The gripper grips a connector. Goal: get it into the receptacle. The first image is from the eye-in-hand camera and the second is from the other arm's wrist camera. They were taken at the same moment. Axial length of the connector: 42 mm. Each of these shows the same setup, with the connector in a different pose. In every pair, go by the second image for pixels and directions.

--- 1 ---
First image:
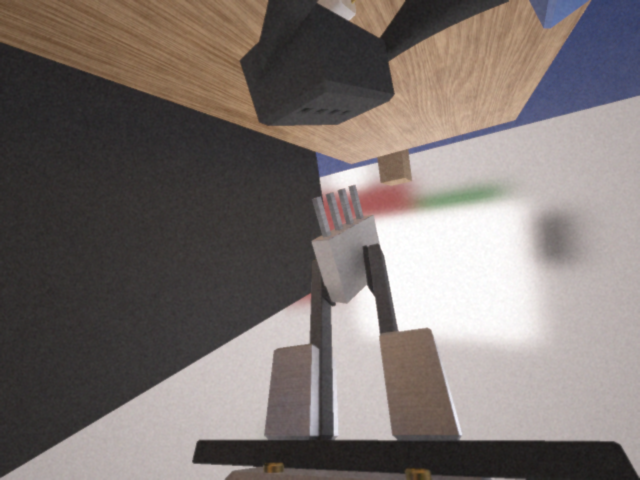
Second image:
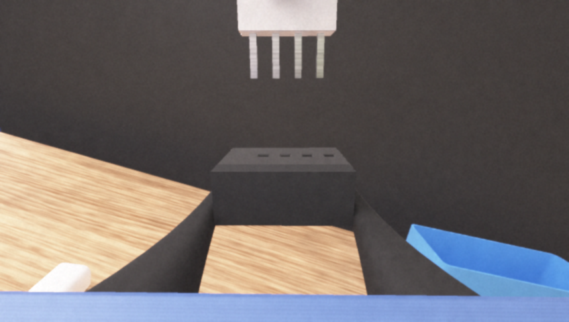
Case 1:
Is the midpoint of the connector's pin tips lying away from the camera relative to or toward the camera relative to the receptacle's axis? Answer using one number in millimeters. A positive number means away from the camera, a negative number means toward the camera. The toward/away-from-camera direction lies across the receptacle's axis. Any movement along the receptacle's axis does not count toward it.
8
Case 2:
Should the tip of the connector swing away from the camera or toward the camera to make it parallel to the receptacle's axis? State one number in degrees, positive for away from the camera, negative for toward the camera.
0
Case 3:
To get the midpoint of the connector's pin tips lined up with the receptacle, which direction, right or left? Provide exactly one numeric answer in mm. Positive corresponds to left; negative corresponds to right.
-4
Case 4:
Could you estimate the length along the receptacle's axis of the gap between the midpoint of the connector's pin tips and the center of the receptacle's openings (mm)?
27

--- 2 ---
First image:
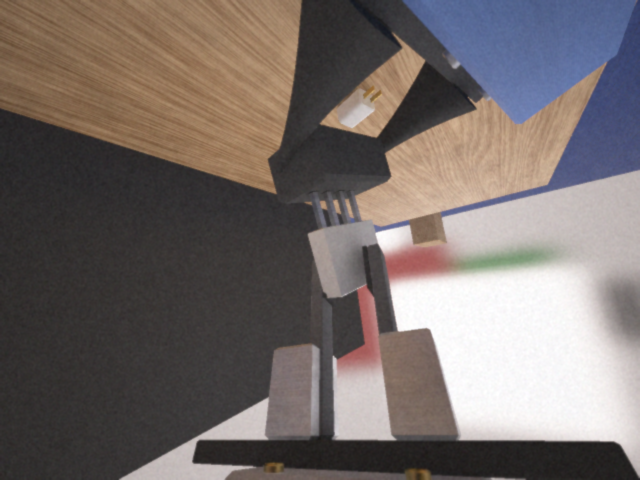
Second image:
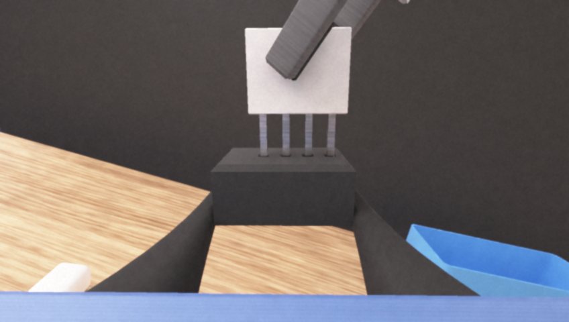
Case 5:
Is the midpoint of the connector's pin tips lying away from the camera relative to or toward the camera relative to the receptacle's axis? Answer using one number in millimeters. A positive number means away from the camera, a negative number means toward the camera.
0
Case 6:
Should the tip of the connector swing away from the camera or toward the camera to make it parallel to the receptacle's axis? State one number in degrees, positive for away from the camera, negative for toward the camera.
0
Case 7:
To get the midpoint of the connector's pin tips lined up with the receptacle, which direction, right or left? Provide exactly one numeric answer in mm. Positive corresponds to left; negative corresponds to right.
0
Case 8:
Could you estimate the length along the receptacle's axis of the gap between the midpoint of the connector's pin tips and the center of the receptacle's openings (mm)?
0

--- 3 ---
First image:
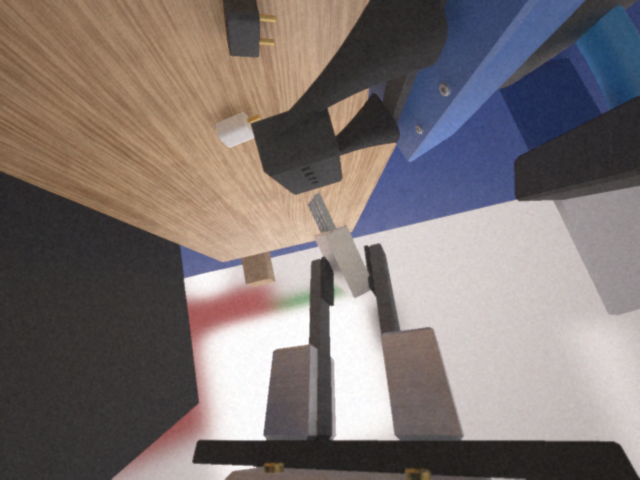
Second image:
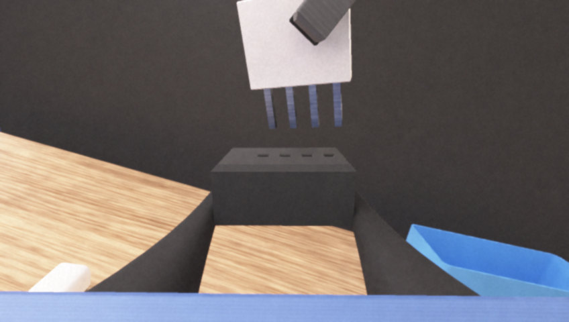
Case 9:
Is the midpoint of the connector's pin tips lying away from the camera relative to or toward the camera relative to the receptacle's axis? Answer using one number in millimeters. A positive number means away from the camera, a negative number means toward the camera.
2
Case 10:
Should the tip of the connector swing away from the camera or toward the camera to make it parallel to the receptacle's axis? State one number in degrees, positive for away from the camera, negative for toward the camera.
-9
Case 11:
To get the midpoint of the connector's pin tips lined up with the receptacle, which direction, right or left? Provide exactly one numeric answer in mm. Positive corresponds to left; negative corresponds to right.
3
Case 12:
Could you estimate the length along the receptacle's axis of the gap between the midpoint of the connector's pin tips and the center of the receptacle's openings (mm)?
10

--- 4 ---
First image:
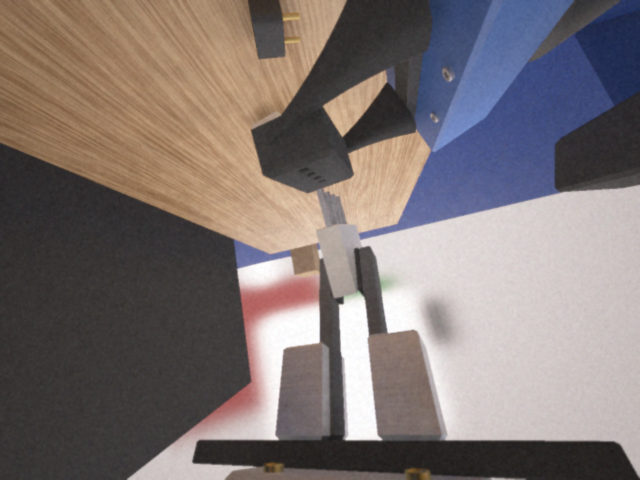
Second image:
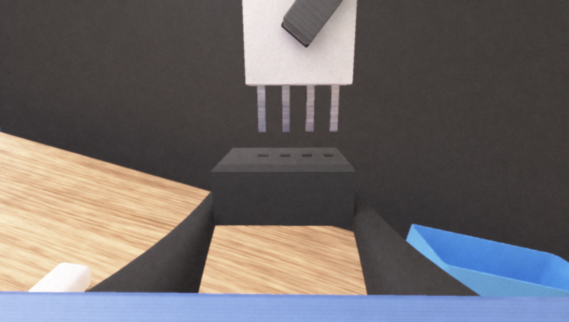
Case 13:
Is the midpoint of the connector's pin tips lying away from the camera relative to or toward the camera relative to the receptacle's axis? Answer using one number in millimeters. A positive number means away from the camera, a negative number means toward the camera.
-5
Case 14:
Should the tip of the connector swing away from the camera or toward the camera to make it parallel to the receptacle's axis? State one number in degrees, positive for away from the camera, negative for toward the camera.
0
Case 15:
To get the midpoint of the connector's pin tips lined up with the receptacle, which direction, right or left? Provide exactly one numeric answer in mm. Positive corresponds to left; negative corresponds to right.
0
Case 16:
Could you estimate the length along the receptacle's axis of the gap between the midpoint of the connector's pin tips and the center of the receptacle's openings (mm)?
10

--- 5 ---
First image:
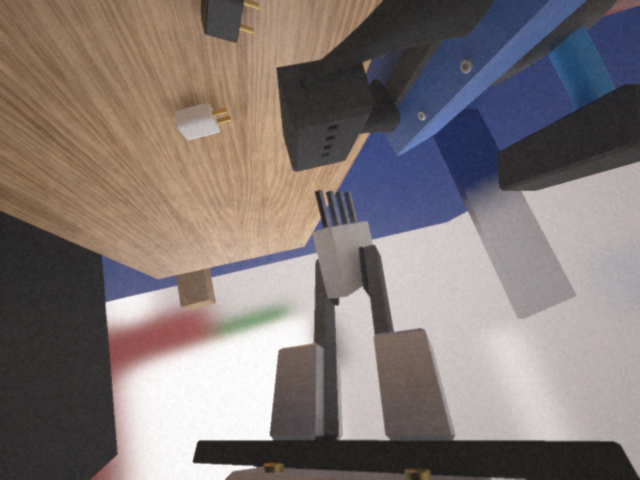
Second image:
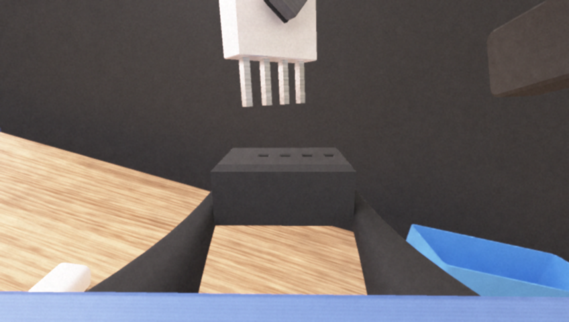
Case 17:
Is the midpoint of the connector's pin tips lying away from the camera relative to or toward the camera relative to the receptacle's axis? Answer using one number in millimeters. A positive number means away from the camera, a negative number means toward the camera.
2
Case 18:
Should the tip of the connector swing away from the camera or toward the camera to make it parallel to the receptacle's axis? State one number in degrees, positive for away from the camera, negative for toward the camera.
2
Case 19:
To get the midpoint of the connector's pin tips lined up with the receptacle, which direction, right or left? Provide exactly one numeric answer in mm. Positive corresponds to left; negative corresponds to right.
-7
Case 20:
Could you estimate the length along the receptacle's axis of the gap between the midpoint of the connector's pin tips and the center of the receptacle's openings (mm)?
18

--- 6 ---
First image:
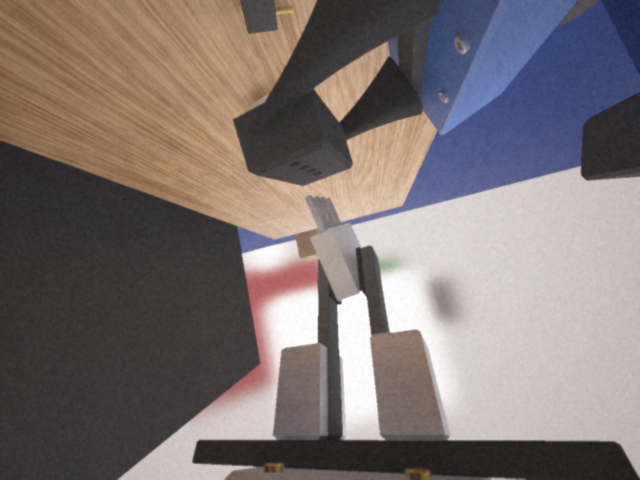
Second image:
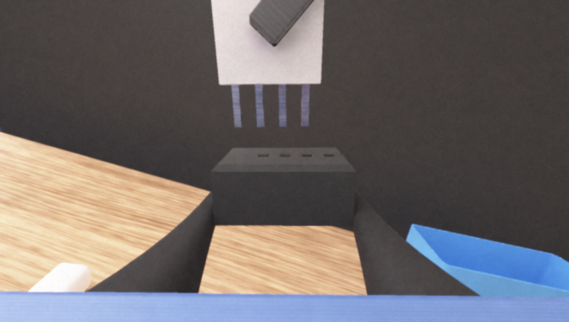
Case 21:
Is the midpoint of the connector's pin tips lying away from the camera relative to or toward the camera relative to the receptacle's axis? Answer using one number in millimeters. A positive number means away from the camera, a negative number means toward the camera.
2
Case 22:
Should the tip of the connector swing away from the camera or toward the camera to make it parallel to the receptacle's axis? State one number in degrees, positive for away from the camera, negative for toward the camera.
-8
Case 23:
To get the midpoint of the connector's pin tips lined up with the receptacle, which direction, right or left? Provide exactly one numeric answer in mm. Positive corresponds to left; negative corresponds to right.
-9
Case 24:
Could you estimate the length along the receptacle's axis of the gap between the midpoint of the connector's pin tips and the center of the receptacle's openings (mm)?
11
